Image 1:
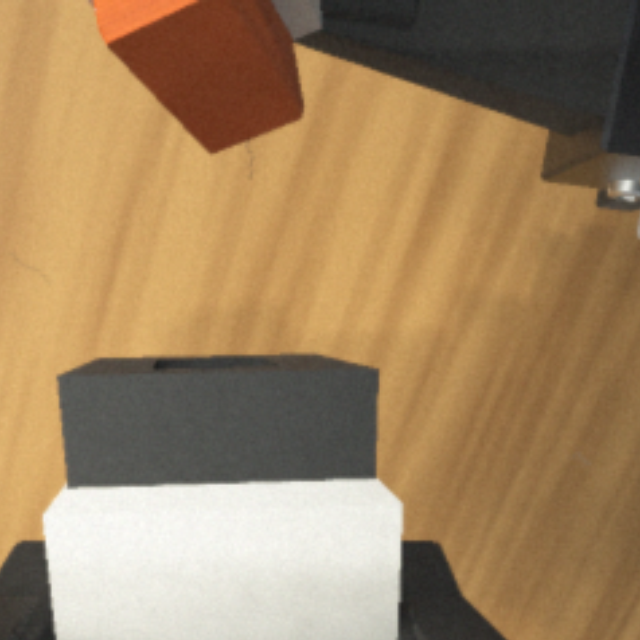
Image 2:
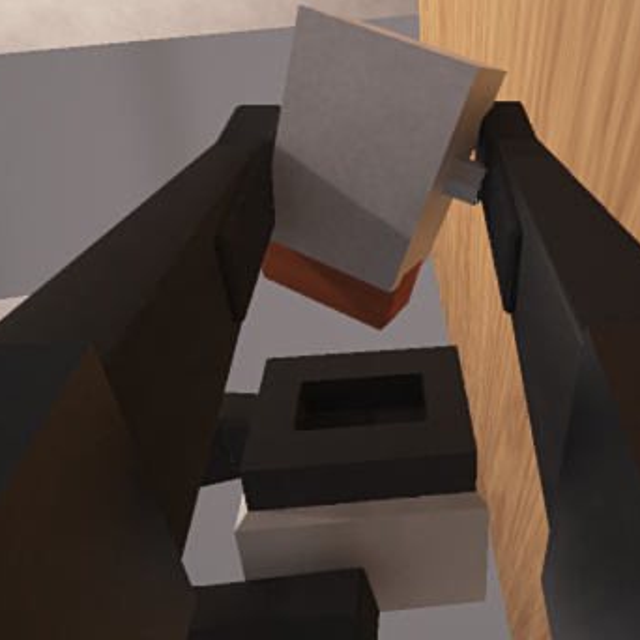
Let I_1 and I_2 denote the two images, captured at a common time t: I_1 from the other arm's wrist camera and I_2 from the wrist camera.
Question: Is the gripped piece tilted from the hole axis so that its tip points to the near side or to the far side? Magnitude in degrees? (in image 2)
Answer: near side, 6°

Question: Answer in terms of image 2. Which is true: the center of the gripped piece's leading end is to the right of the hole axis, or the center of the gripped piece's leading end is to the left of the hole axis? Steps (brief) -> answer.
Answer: Tip at x=334, y=292, hole at x=361, y=400
Gap along the axis ≈ 18.3 mm
Pushed straight in, it lands at x=345, y=405
Its miss has a component of 16.7 px left
Scale that way ≈ 7.45 px/mm
Offset = 16.7 / 7.45 = 2.2 mm
So: left

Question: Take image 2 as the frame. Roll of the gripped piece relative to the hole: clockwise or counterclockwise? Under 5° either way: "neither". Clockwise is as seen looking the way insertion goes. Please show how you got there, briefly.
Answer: Across its tip, its midline runs from x=279, y=267 to x=392, y=318
Matched to the hole, that would run from x=270, y=277 to x=397, y=307
So it's rolled about 24° clockwise
So: clockwise

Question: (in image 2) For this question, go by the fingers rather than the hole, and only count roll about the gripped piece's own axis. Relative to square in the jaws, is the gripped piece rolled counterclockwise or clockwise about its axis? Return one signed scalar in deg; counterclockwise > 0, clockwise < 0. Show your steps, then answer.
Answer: Across its tip, its midline runs from x=279, y=267 to x=392, y=318
Square in the fingers, that would run from x=271, y=275 to x=397, y=309
So it's rolled about 20° clockwise
So: -20

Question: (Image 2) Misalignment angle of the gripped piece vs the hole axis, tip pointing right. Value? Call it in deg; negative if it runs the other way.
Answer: -20

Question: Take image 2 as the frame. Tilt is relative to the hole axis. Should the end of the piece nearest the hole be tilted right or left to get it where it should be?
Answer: right
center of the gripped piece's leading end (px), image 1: x=214, y=85
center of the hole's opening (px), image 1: x=213, y=362
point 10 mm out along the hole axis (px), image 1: x=208, y=221
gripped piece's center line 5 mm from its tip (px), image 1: x=201, y=12
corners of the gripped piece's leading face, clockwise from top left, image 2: x=262, y=276, x=295, y=259, x=403, y=307, x=380, y=331
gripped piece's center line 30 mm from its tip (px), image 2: x=406, y=54
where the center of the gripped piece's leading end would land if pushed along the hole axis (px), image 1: x=223, y=363

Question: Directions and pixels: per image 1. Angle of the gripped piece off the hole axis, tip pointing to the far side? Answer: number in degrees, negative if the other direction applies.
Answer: -19

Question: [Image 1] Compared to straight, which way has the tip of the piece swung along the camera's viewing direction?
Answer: Toward the camera

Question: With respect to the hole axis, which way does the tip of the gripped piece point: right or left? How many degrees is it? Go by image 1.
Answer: right, 8°

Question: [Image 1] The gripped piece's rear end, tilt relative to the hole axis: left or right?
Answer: left
